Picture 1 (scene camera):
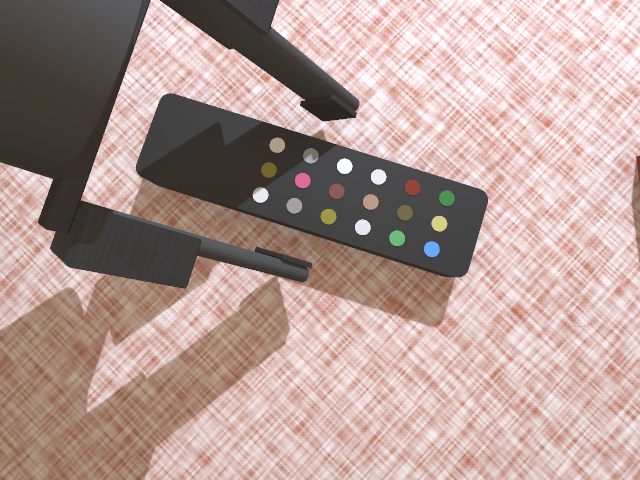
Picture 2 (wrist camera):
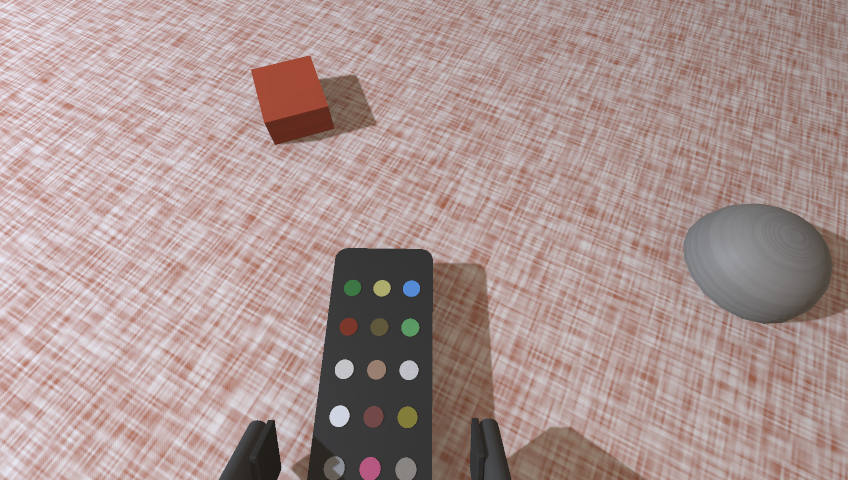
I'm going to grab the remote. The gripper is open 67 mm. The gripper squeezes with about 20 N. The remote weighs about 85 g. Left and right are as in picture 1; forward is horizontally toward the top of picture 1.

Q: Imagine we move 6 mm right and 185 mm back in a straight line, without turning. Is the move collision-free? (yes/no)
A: no
